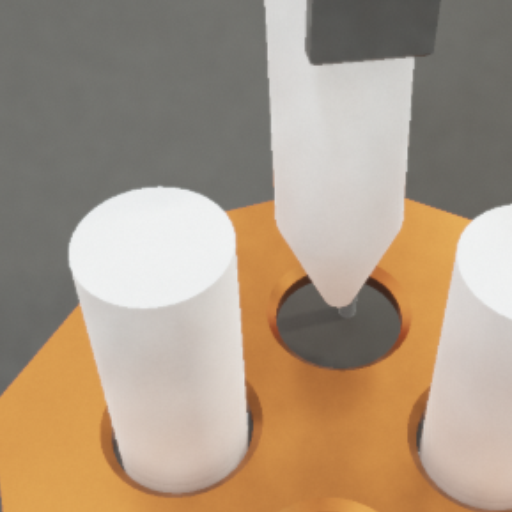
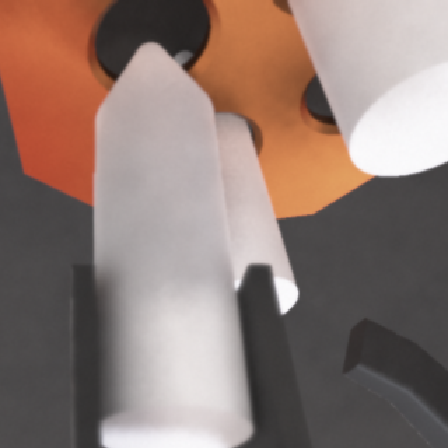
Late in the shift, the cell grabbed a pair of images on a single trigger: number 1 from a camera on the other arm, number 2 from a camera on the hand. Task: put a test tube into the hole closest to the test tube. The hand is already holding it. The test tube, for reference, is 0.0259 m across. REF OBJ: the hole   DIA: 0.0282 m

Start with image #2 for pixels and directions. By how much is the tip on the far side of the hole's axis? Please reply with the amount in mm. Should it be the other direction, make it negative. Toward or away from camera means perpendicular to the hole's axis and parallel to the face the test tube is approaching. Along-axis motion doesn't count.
-0.4
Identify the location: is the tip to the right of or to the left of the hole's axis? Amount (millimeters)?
left, 1.3 mm
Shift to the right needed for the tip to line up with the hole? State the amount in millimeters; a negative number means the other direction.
1.3
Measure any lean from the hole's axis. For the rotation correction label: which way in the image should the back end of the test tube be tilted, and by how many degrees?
Right, 6°
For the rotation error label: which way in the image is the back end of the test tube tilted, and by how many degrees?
Left, 6°
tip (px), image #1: (338, 296)
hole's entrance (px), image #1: (339, 310)
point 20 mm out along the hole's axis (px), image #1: (342, 249)
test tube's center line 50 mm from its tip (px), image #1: (340, 103)
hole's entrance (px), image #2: (153, 45)
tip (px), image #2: (149, 54)
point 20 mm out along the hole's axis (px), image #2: (166, 103)
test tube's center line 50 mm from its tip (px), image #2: (159, 220)
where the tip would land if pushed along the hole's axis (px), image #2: (147, 46)
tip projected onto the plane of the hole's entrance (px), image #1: (337, 305)
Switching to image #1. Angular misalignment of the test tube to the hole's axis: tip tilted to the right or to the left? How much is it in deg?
right, 2°
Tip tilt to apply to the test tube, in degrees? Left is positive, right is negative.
+2°
